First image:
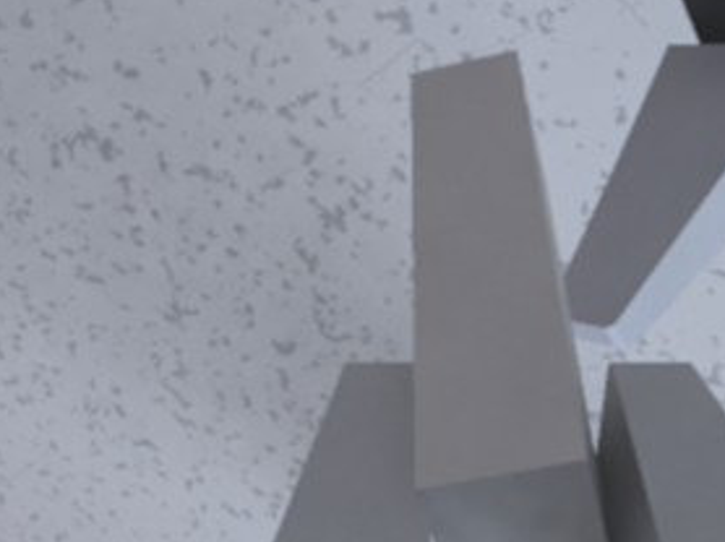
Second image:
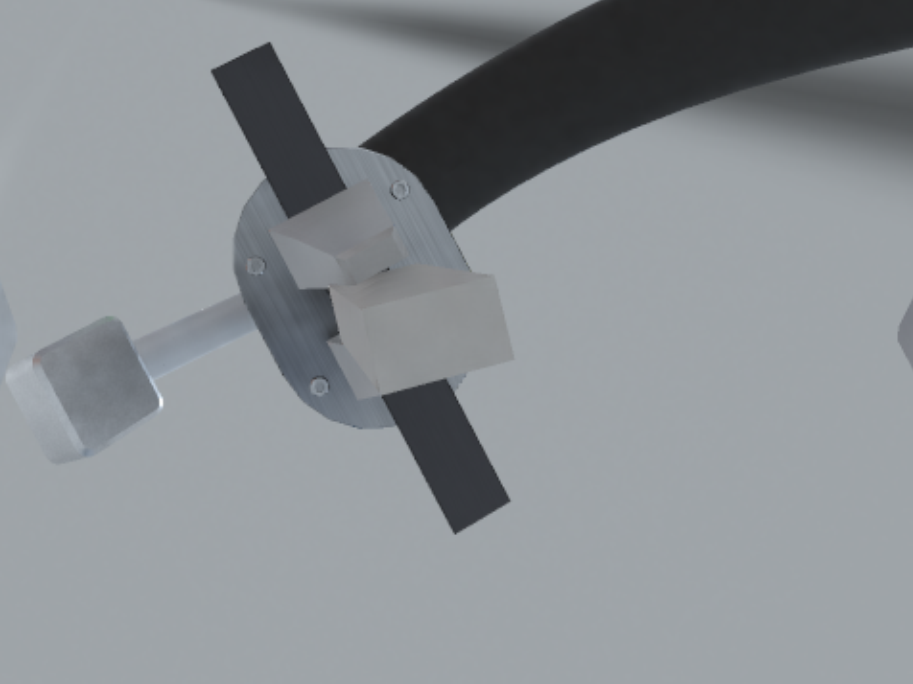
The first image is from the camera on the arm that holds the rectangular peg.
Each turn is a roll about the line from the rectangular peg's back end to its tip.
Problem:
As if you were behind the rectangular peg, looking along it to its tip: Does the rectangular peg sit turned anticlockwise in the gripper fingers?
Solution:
yes
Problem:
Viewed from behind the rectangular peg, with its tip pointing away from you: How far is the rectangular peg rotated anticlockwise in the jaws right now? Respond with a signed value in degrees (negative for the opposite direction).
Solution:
14
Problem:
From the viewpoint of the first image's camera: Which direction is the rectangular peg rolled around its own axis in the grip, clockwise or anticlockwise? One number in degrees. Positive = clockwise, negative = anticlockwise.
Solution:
-14
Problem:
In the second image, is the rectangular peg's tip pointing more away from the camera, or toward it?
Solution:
toward
